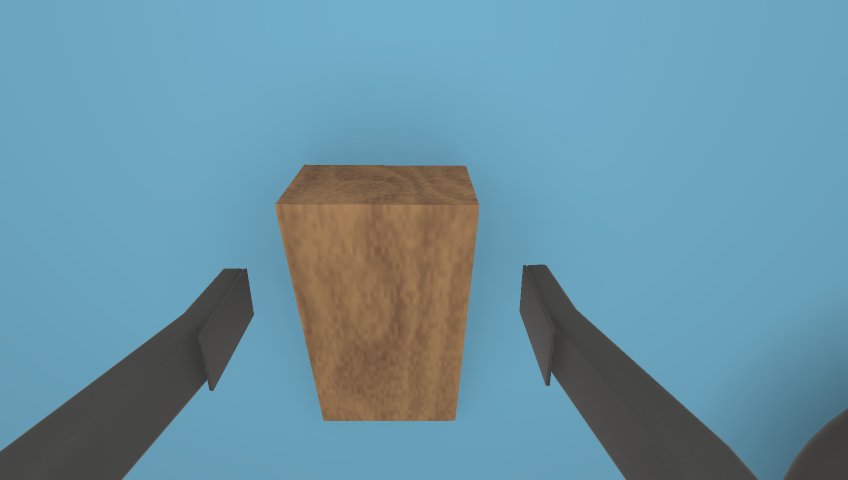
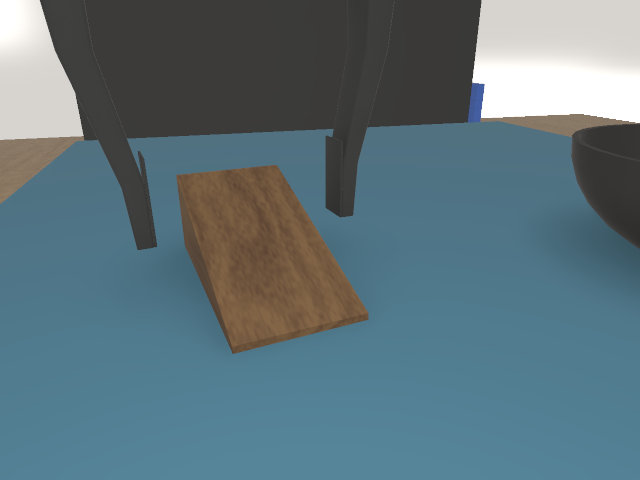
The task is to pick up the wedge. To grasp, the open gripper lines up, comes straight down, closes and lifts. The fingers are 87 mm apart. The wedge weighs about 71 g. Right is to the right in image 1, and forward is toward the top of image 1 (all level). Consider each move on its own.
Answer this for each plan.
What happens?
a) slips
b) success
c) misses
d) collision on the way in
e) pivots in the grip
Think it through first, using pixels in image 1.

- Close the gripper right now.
Open fingertips: (250, 291) and (521, 288)
Their height above the table: 19 mm
Way in: clear.
The fingers overlap it by 11 mm from their tips.
Width at the pads: 52 mm
Once gripped, the pads press on it head-on.
Weight: about 71 g
Center of mass: (385, 285), 2 mm horizontally from the middle of where it's gripped
The pads can hold that.
Answer: b

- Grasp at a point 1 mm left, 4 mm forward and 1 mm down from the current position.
Open fingertips: (248, 278) and (519, 275)
Their height above the table: 18 mm
Way in: clear.
The fingers overlap it by 13 mm from their tips.
Width at the pads: 53 mm
Once gripped, the pads press on it head-on.
Weight: about 71 g
Center of mass: (385, 285), 6 mm horizontally from the middle of where it's gripped
The pads can hold that.
Answer: b

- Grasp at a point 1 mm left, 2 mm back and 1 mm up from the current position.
Open fingertips: (248, 298) and (518, 295)
Their height above the table: 20 mm
Way in: clear.
The fingers overlap it by 9 mm from their tips.
Width at the pads: 53 mm
Once gripped, the pads press on it head-on.
Weight: about 71 g
Center of mass: (385, 285), 0 mm horizontally from the middle of where it's gripped
The pads can hold that.
Answer: b

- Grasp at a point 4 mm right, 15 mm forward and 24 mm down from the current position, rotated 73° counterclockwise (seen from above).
Open fingertips: (369, 320) and (436, 97)
Their height above the table: -4 mm
Way in: a finger hits the wedge at (340, 350).
Answer: d

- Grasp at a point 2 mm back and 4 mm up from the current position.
Open fingertips: (246, 302) and (522, 299)
Their height above the table: 24 mm
Way in: clear.
The fingers overlap it by 6 mm from their tips.
Width at the pads: 52 mm
Once gripped, the pads press on it head-on.
Weight: about 71 g
Center of mass: (385, 285), 1 mm horizontally from the middle of where it's gripped
The pads can hold that.
Answer: b
